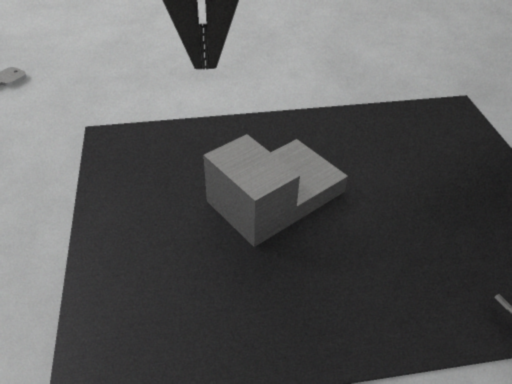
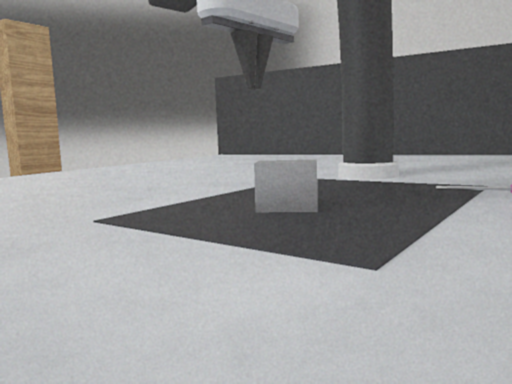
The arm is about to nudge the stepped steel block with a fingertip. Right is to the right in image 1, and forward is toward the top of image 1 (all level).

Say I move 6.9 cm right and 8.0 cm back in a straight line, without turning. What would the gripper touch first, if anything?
Nothing
